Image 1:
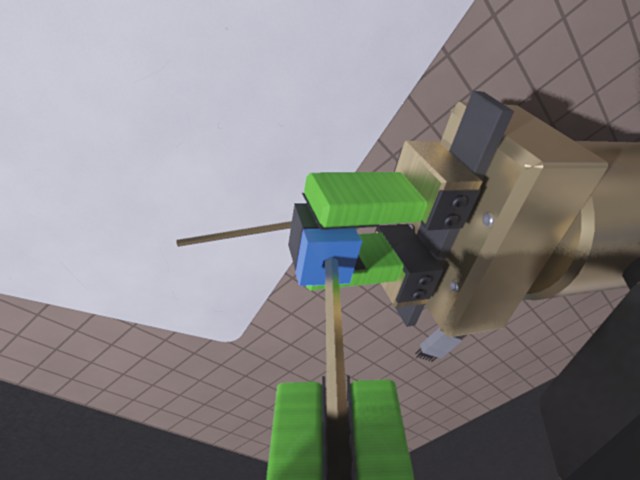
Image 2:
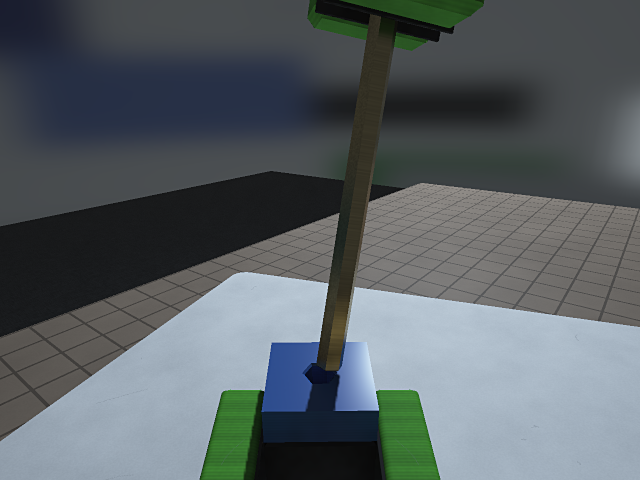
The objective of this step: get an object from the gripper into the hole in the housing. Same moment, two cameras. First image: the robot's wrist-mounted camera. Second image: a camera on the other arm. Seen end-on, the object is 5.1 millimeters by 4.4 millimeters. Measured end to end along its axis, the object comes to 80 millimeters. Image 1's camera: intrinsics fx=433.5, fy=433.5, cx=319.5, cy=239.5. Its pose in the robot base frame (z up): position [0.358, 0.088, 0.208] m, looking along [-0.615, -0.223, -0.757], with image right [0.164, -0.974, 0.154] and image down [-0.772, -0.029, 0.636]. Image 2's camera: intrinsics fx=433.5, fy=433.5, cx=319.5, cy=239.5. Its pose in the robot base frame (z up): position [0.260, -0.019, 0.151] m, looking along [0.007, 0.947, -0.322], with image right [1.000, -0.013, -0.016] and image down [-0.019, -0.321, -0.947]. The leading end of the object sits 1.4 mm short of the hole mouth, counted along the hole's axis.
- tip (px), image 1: [331, 263]
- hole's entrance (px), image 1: [330, 264]
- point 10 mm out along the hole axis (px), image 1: [337, 284]
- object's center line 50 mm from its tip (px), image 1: [335, 373]
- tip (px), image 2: [328, 366]
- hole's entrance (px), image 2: [319, 373]
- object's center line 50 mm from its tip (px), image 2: [372, 93]
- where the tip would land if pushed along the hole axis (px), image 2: [328, 372]
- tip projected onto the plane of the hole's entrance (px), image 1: [330, 260]
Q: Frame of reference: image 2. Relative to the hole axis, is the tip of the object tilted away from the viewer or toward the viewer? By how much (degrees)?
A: toward, 15.6°
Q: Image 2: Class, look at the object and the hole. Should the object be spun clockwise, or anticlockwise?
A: clockwise
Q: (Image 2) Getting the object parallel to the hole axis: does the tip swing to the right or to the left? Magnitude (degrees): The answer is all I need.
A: right, 8.3°
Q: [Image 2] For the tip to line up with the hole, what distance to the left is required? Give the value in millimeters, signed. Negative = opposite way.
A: 1.7
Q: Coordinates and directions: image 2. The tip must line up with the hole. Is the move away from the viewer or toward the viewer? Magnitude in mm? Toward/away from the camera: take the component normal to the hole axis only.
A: toward, 0.2 mm
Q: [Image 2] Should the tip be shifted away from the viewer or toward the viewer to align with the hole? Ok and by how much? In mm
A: toward, 0.2 mm
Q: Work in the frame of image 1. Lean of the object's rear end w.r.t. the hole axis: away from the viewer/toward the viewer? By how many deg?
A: toward, 14.7°
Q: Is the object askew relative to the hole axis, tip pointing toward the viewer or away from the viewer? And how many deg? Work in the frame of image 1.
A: away, 14.7°
